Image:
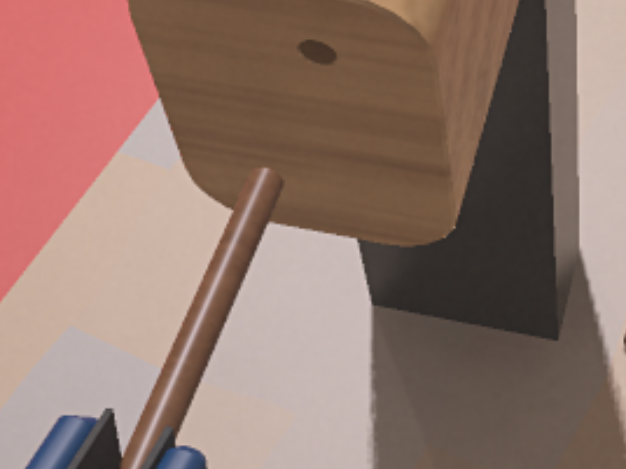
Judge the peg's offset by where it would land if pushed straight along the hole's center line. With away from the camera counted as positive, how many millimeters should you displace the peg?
-4.1 mm

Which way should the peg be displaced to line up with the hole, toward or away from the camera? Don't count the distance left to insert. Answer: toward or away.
toward

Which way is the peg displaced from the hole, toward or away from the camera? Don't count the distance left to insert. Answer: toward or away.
away

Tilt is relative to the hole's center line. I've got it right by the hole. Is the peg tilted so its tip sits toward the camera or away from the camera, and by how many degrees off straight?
Tip away from the camera, 7°

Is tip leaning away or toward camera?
away

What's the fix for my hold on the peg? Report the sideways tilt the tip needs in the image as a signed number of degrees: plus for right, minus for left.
-2°

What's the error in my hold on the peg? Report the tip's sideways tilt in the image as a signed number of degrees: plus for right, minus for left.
2°

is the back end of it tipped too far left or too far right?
left
